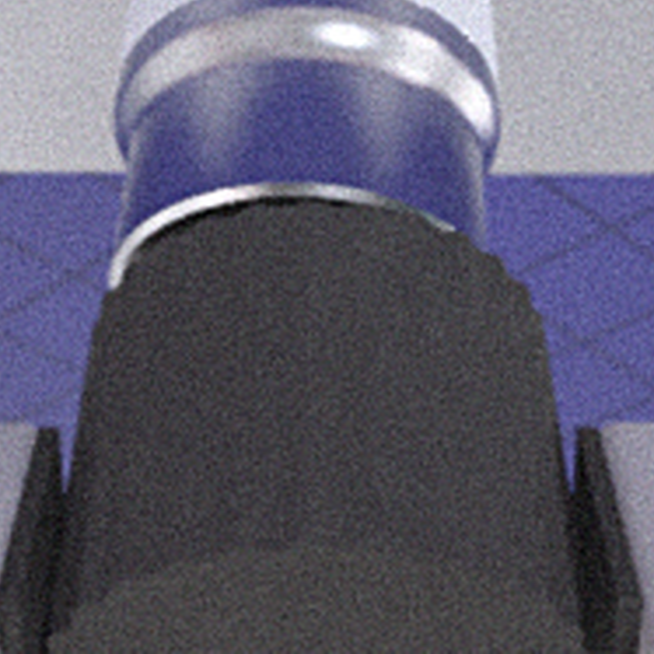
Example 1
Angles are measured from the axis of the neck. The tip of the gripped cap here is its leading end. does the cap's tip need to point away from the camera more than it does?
no
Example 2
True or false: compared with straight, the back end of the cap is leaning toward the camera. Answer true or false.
true
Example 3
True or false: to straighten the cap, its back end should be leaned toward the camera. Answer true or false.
false
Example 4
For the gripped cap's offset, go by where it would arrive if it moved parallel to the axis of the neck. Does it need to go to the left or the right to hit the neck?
left
